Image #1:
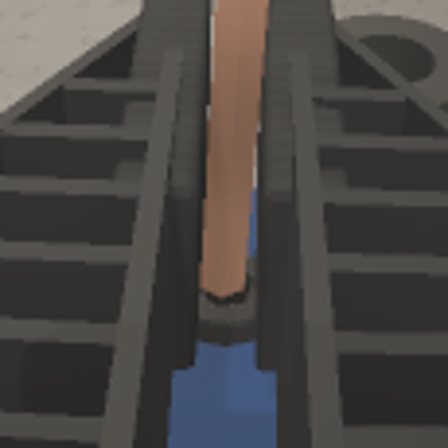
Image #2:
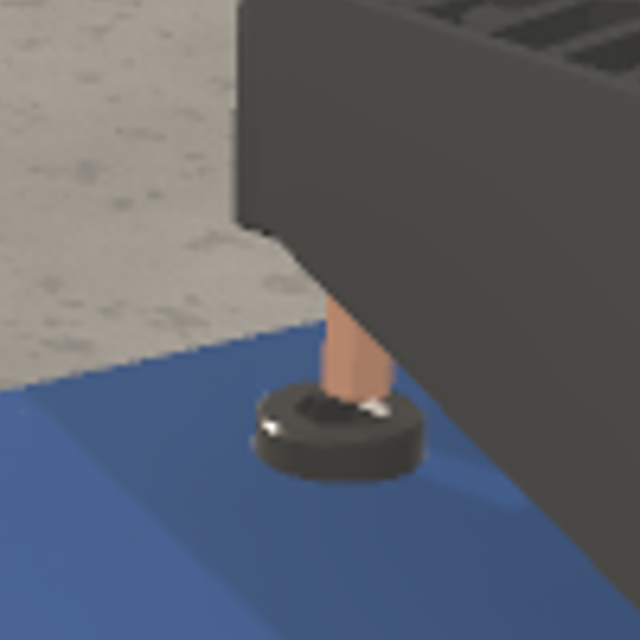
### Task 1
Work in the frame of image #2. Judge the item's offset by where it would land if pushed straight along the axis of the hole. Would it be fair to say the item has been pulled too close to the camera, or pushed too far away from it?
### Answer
pulled
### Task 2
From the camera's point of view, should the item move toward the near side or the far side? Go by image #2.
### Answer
Toward the far side.
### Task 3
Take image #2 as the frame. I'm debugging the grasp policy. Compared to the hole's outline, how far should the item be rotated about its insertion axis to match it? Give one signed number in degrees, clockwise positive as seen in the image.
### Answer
13°
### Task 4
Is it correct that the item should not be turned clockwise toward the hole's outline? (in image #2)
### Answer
No
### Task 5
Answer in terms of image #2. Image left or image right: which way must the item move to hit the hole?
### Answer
Image left
